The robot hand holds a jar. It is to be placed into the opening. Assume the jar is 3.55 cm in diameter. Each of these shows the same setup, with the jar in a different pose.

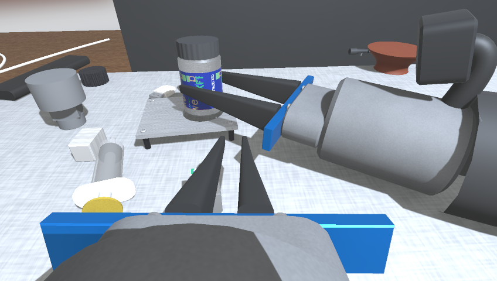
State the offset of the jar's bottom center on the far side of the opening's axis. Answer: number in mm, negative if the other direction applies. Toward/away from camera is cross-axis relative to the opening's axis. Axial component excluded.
3

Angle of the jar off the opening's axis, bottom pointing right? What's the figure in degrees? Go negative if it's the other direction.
-1
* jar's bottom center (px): (204, 108)

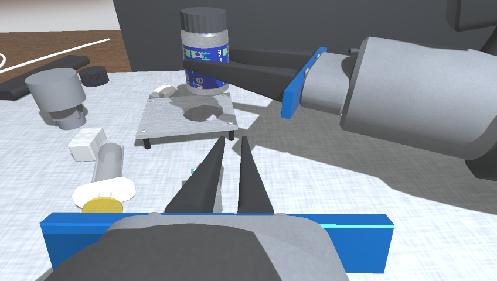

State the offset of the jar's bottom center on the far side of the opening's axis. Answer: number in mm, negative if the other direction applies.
-3

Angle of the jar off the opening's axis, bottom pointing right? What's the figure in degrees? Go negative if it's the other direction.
-2
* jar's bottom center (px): (208, 88)

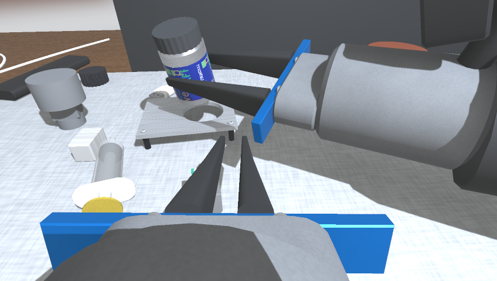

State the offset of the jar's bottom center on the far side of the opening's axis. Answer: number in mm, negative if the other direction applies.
2

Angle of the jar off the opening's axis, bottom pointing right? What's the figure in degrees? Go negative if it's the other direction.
10
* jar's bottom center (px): (197, 94)

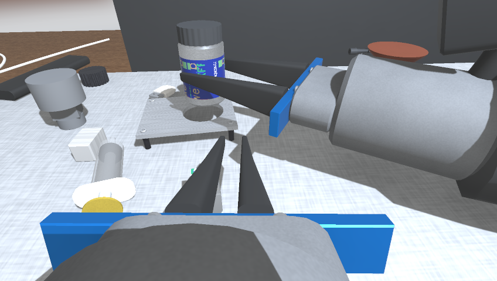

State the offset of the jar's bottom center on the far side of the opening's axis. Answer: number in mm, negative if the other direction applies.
-3

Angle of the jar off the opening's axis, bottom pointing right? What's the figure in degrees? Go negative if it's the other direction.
-1
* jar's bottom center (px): (206, 98)

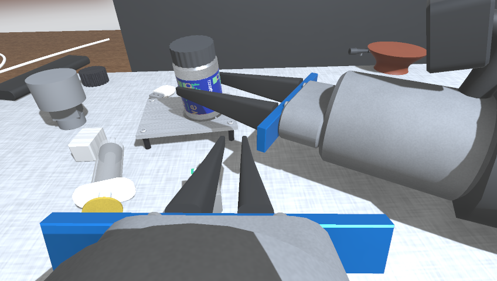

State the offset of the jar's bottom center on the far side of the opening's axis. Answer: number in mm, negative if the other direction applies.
-1

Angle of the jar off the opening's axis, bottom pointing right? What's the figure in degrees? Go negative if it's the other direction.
4
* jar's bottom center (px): (205, 109)

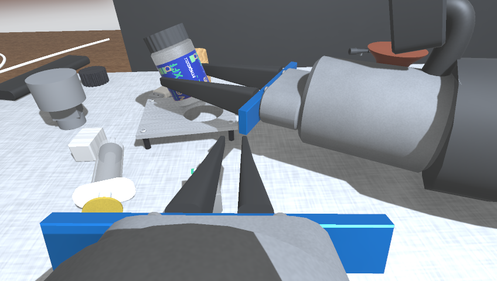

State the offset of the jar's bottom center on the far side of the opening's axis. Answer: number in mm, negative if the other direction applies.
4

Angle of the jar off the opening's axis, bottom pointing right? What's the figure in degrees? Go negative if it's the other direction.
18
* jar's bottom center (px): (195, 99)

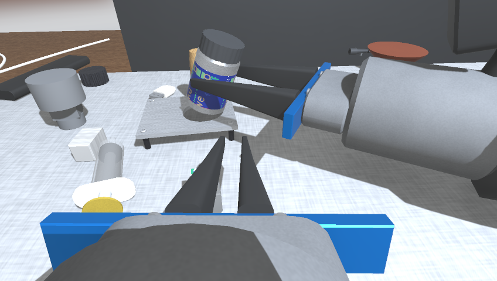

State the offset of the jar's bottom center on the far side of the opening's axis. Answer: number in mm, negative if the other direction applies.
-2

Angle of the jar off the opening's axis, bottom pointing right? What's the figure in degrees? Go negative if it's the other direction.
-19
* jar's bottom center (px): (204, 104)
